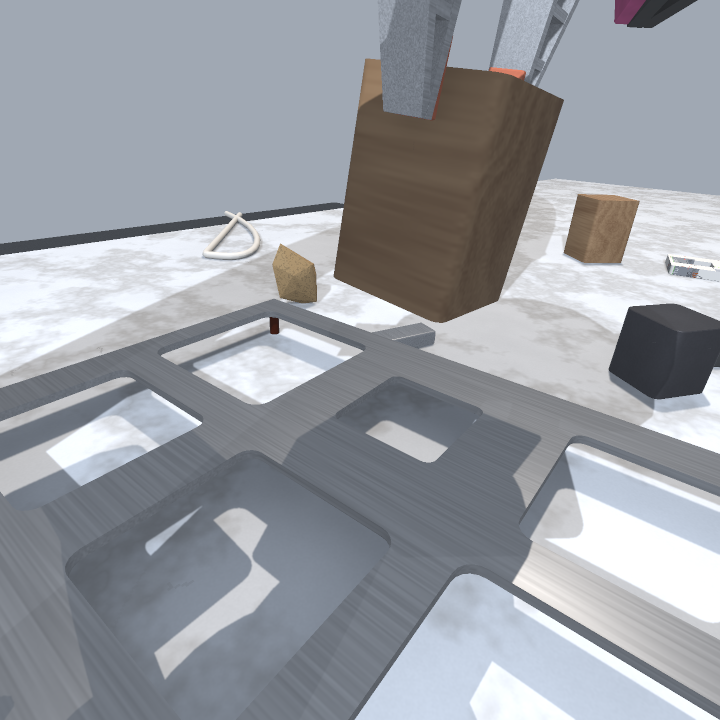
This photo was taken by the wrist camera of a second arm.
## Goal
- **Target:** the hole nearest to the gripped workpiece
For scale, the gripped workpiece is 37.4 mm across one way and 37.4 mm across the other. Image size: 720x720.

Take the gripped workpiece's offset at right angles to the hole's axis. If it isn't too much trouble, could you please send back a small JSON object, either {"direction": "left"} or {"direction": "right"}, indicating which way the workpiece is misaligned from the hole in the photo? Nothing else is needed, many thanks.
{"direction": "left"}

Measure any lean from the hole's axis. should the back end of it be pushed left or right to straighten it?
left

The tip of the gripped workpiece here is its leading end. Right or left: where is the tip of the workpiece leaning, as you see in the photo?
left
